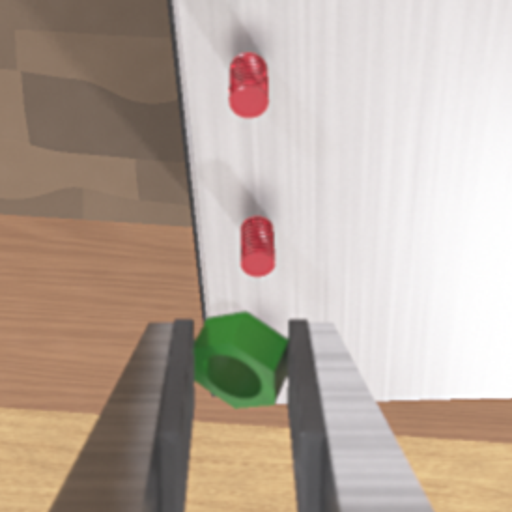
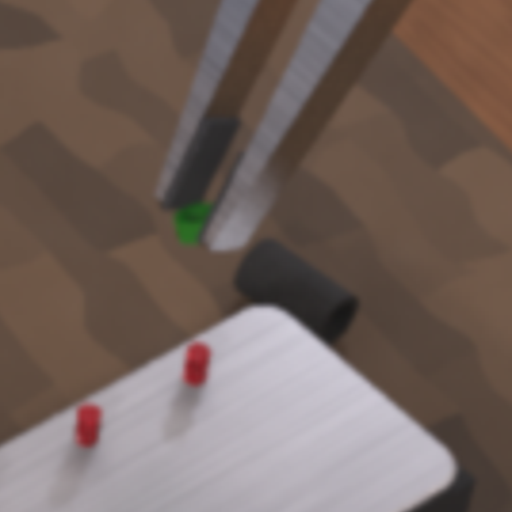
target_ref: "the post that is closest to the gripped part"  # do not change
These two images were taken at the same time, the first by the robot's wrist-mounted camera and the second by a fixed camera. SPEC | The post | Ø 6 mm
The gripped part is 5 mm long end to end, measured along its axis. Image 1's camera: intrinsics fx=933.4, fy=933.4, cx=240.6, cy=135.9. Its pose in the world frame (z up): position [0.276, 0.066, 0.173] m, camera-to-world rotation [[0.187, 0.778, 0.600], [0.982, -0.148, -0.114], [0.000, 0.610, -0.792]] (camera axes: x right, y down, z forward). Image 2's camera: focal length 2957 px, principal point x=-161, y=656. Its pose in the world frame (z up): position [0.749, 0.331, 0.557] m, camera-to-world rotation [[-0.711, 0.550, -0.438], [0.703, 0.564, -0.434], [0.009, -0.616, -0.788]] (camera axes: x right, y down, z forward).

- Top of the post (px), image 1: x=248, y=103
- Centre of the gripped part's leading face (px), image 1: x=249, y=342
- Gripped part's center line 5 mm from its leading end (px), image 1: x=232, y=376
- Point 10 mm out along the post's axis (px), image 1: x=249, y=146
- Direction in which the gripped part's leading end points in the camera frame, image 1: [0.37, -0.57, 0.73]
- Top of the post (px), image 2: x=198, y=350
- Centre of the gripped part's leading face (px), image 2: x=199, y=234
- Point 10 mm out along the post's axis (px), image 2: x=203, y=320
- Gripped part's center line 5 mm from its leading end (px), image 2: x=196, y=214
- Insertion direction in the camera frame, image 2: [-0.01, 0.62, 0.79]
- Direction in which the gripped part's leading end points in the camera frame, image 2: [0.20, 0.81, 0.55]
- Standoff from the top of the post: 39.4 mm
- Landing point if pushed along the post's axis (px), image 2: x=181, y=358
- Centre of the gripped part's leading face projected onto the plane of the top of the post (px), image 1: x=247, y=130
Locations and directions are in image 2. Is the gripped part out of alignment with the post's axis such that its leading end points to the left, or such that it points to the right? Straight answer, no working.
Right
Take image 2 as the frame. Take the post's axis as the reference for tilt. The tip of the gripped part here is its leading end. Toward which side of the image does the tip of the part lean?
Right
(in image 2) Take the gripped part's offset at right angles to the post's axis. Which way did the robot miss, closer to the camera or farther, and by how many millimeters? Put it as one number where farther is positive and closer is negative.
-3.2 mm
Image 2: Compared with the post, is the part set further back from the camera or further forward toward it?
Further forward
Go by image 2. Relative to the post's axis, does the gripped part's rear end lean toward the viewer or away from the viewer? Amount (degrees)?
Away, 16 degrees
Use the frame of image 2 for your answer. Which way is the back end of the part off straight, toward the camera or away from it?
Away from the camera, by 16°.
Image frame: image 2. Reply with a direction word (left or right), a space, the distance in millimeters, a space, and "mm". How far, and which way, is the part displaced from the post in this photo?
left 3.6 mm
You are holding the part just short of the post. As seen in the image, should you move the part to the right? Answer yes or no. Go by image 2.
Yes
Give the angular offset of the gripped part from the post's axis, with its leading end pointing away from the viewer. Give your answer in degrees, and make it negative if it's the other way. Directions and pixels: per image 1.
0
